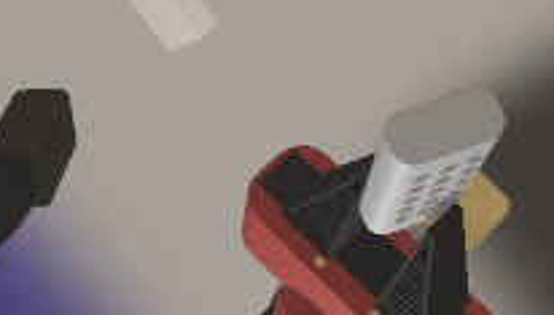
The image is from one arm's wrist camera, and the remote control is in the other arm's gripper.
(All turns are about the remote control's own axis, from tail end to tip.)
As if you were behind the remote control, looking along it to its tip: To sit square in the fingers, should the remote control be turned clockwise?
yes
